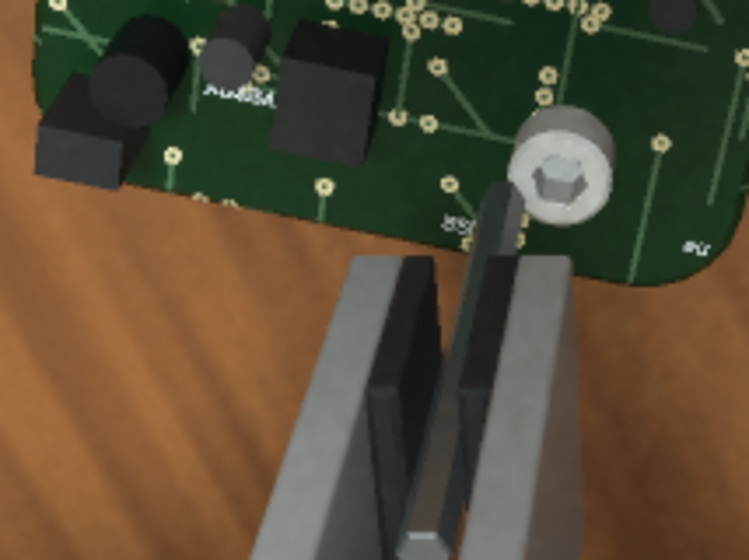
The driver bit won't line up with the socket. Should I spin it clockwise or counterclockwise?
Spin it 13° clockwise.

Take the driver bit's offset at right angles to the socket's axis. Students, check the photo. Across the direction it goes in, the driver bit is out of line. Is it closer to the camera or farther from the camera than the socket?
Farther

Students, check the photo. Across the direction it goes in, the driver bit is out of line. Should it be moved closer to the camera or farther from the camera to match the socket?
Closer

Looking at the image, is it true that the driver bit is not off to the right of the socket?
Yes
